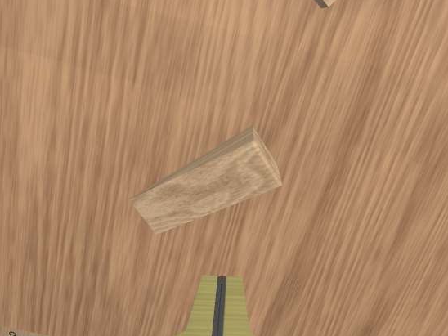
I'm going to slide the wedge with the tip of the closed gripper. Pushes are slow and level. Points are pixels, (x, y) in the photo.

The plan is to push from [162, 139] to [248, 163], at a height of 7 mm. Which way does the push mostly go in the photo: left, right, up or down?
right

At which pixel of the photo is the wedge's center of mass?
[218, 178]

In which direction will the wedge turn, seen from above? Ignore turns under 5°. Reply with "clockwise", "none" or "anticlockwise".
clockwise
